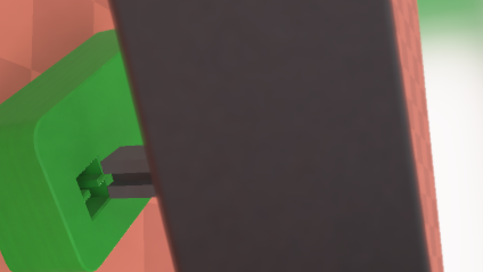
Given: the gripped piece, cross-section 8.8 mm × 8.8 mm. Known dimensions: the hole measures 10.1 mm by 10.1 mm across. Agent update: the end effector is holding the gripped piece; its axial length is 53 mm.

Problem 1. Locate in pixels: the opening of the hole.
(95,187)
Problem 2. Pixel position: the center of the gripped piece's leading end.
(113,172)
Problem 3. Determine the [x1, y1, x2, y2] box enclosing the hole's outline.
[78, 159, 111, 216]
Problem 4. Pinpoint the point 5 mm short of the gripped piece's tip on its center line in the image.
(133,171)
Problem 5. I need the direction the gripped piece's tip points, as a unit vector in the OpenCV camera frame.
[-0.89, 0.08, 0.45]
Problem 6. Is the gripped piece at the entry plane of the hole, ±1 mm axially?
No
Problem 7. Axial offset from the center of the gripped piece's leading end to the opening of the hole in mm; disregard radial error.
4.8 mm
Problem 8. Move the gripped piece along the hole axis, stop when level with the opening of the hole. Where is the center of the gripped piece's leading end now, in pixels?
(95,174)
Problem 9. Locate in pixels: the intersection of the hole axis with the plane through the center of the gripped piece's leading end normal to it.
(113,185)
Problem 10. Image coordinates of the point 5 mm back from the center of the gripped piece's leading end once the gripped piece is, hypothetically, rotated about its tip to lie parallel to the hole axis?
(133,170)
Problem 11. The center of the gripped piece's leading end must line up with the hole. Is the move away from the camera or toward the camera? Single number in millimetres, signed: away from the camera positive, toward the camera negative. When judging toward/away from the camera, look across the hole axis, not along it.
-0.5
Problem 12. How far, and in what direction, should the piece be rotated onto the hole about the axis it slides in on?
5.6 degrees counterclockwise
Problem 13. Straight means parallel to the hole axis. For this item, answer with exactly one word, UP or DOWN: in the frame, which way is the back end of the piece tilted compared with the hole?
DOWN
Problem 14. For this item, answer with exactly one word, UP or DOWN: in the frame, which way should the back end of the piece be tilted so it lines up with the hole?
UP
